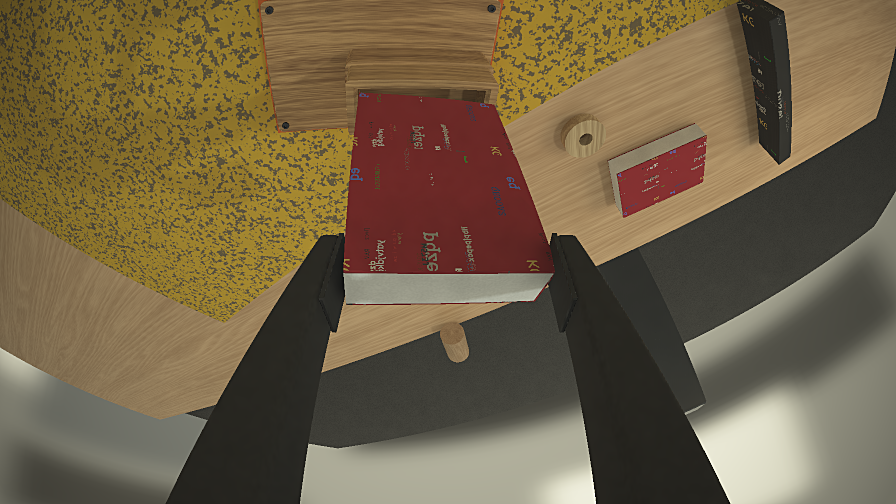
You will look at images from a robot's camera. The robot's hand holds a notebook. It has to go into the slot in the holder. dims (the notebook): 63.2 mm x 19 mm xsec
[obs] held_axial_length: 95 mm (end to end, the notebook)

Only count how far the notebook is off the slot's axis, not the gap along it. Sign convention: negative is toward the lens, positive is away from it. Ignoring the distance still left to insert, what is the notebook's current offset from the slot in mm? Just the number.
-3

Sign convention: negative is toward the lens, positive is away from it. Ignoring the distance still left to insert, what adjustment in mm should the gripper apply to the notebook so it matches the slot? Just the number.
3

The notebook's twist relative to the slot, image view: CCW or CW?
CW

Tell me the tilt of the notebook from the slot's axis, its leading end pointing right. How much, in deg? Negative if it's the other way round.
1

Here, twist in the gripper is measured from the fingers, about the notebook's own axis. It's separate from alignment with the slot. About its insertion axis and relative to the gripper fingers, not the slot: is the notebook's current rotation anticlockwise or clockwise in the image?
clockwise

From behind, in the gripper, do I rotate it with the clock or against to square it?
against

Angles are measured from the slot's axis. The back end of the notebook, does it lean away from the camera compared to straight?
Yes
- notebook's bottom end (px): (425, 113)
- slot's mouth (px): (422, 107)
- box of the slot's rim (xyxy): [357, 90, 486, 125]
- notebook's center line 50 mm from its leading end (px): (436, 185)
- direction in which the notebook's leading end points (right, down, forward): [-0.12, -0.80, 0.58]
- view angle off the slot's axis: 29°
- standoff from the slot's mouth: 12 mm
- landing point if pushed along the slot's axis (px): (423, 101)
